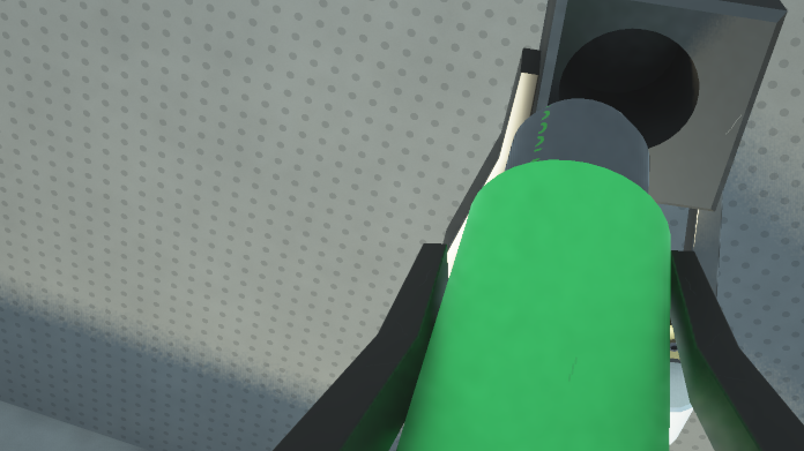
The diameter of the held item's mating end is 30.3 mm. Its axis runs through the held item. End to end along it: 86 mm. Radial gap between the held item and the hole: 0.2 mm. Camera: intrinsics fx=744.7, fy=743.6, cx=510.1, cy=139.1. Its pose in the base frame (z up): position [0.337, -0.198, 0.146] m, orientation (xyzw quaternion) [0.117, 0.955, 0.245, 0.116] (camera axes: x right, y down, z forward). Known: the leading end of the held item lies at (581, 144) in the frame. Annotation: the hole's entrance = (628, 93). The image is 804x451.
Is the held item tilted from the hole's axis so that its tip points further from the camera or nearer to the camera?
nearer
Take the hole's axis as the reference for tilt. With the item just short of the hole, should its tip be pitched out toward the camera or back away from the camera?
Back away from the camera
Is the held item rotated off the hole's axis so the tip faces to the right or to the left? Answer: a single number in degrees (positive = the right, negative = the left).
8
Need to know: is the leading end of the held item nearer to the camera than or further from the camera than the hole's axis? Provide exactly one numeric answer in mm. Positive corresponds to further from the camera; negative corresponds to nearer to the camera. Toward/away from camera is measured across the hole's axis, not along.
9.4
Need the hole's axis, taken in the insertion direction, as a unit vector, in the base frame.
[0.10, -0.06, -0.99]
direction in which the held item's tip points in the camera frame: [0.17, -0.62, 0.77]
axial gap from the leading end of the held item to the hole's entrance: 3.8 mm
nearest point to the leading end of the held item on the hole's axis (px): (629, 101)
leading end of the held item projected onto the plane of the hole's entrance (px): (581, 135)
